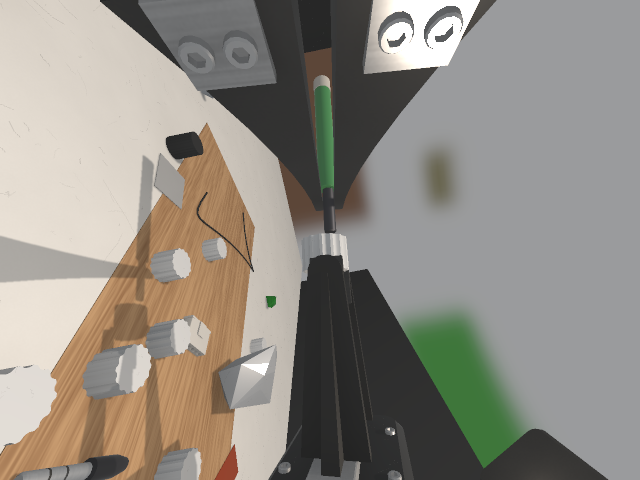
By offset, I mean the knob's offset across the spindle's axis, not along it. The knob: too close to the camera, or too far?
Too close

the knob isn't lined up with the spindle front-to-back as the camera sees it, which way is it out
forward, toward the camera

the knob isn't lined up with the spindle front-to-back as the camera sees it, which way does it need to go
back, away from the camera

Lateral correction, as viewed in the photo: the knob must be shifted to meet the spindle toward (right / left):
Right

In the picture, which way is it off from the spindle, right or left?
left

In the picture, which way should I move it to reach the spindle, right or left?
right
